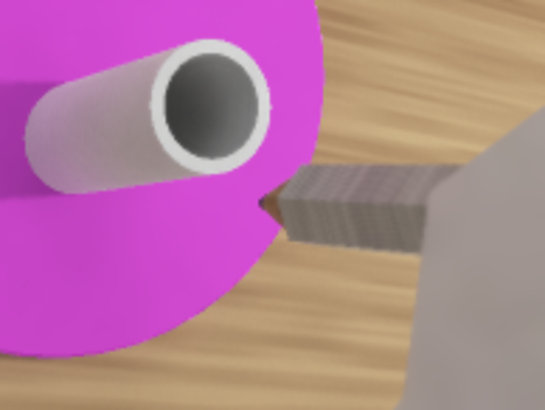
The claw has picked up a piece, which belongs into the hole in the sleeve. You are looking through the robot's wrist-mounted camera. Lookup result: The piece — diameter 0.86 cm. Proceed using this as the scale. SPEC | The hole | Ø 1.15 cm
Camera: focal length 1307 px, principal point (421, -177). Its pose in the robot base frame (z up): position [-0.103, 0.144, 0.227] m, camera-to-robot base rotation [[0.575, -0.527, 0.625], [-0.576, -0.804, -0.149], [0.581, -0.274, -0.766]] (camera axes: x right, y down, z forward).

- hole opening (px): (212, 105)
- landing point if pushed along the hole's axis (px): (242, 204)
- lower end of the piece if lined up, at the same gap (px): (230, 101)
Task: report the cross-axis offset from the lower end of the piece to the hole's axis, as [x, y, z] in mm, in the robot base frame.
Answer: [4.2, 10.3, 0.0]
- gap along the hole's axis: 4.2 mm
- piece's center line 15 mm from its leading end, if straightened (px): (337, 194)
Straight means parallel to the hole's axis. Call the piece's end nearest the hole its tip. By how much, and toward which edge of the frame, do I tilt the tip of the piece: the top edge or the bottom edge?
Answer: 4° toward the bottom edge
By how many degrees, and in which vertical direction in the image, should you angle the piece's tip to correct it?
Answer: 4° down
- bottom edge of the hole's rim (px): (219, 158)
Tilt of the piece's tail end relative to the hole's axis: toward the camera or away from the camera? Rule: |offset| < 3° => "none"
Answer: none
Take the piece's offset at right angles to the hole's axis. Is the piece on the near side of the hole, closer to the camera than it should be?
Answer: No
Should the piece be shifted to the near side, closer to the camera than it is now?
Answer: Yes
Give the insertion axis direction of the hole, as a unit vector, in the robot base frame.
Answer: [0.00, 0.00, -1.00]
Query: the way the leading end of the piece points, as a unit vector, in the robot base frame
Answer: [0.05, 0.06, -1.00]
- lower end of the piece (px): (261, 202)
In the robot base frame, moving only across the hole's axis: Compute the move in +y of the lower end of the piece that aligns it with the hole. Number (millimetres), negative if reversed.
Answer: 10.3
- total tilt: 4°
